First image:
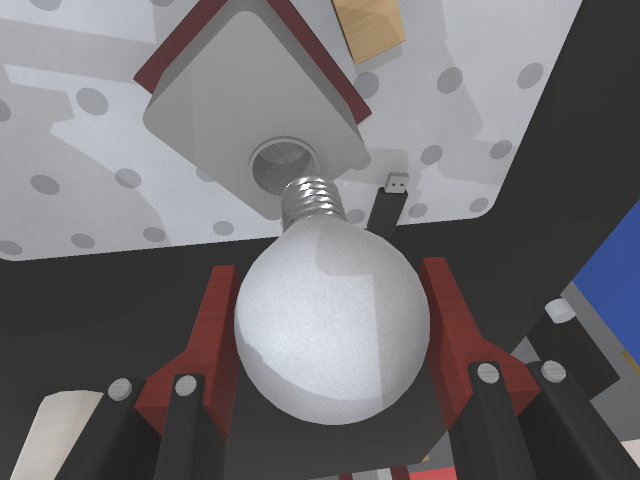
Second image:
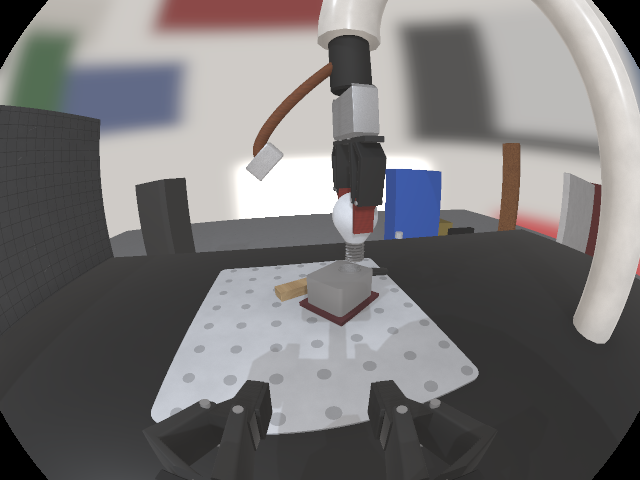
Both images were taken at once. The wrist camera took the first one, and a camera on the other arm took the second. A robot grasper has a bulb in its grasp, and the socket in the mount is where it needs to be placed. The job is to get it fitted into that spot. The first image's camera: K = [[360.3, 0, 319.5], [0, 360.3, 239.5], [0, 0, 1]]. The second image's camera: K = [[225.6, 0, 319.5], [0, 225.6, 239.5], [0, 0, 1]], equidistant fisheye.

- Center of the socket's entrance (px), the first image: (284, 170)
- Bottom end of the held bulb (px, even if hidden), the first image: (310, 197)
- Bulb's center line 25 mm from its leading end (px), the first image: (317, 239)
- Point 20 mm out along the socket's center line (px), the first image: (287, 200)
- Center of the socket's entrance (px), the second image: (349, 267)
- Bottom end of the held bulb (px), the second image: (354, 259)
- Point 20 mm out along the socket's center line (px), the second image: (349, 253)
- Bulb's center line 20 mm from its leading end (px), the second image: (354, 244)
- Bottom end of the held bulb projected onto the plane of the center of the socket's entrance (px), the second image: (354, 264)
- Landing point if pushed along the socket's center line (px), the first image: (308, 187)
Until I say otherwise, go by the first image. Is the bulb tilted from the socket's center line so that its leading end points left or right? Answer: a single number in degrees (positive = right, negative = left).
0
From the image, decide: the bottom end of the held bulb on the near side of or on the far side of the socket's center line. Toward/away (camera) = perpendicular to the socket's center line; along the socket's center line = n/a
Far side
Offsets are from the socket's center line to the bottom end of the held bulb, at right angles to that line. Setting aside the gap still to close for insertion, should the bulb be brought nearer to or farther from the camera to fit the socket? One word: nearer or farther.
nearer
